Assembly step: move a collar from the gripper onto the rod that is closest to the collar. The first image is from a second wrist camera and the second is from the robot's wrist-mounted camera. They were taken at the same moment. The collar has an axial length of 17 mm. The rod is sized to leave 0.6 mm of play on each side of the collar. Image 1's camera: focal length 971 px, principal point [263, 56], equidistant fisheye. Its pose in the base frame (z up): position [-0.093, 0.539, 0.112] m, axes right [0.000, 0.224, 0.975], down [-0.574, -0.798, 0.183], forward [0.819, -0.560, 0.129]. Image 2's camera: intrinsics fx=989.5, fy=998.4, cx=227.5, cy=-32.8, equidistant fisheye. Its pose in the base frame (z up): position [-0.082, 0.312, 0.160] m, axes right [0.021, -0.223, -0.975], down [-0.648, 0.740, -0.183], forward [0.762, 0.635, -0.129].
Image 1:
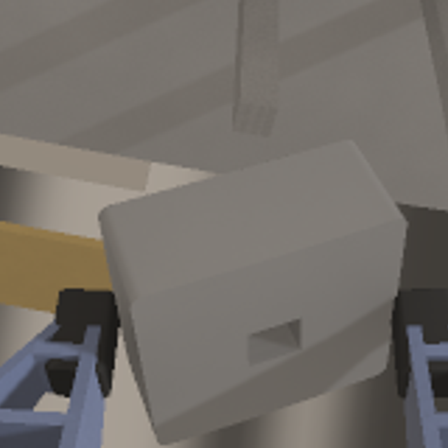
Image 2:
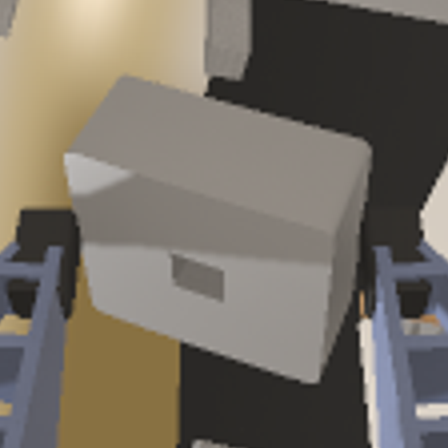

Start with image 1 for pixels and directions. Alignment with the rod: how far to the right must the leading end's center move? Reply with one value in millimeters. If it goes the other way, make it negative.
3

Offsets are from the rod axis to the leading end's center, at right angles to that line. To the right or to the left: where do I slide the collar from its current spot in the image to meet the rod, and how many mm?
To the right, 3 mm
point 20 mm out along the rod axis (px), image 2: [225, 148]
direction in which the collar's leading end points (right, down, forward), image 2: [0.38, -0.56, 0.74]
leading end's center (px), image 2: [241, 194]

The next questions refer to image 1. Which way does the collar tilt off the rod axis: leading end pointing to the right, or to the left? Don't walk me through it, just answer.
left

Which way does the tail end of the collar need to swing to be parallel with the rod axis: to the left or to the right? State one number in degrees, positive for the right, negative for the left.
-22
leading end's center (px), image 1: [234, 258]
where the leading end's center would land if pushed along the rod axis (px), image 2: [241, 57]
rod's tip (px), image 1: [254, 120]
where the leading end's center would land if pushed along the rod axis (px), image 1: [239, 125]
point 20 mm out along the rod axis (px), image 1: [252, 202]
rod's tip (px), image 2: [226, 63]

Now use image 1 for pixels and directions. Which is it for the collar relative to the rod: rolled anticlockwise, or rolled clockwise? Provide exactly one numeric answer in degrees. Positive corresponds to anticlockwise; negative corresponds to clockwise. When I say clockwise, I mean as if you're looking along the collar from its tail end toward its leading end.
14
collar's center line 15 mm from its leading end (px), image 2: [202, 268]
